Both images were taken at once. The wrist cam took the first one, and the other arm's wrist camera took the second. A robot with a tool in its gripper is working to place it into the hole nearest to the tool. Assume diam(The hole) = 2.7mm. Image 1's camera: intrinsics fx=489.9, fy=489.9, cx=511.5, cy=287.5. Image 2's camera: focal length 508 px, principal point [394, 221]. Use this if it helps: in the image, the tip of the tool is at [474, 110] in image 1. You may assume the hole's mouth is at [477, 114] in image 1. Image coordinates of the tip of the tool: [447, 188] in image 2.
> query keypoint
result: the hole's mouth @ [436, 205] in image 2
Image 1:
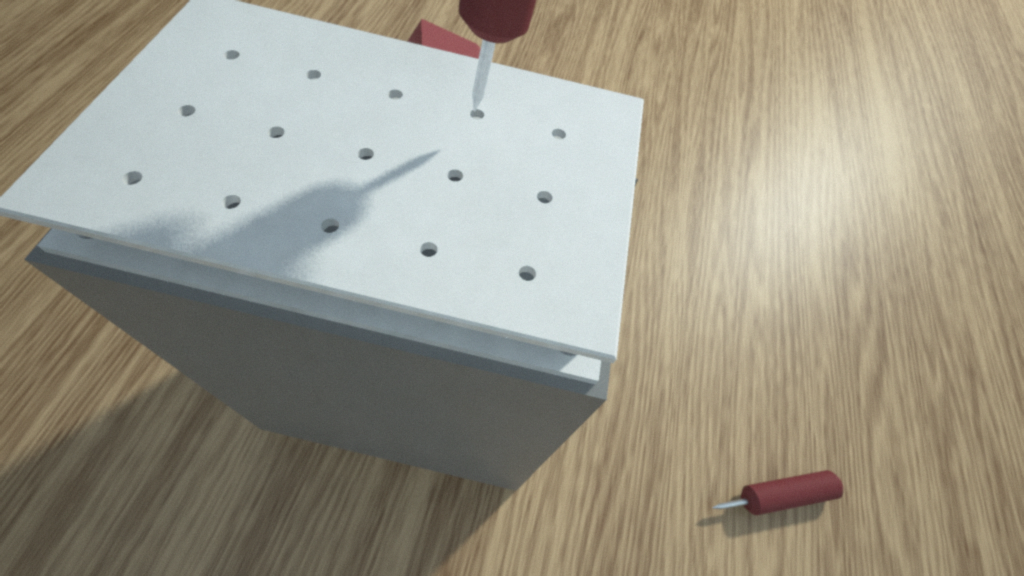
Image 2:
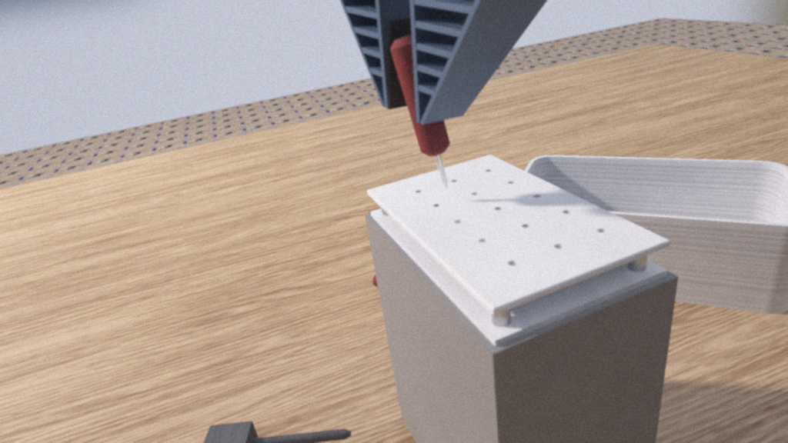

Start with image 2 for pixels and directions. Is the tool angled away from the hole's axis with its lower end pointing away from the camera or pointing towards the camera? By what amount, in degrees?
Towards, 2°
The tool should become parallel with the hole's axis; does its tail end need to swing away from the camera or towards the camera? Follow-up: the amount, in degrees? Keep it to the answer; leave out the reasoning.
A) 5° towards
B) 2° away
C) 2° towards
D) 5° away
C
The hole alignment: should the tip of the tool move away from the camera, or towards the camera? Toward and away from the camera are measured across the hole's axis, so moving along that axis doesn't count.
Towards
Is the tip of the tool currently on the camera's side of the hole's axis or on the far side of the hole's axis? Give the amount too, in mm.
Far side, 2.4 mm
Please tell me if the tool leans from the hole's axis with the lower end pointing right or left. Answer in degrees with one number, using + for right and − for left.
9
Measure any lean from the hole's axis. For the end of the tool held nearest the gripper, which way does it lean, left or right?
left
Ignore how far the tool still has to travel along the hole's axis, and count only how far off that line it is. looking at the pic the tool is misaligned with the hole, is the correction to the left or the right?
to the left
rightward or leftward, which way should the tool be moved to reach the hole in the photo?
leftward
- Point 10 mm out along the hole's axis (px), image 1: [480, 66]
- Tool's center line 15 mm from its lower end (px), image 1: [493, 22]
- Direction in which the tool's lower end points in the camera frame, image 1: [-0.24, 0.57, 0.79]
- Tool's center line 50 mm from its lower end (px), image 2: [406, 45]
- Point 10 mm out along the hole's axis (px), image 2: [434, 179]
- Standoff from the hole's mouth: 4.8 mm
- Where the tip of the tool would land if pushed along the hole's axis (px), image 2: [448, 201]
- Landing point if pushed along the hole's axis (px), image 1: [473, 132]
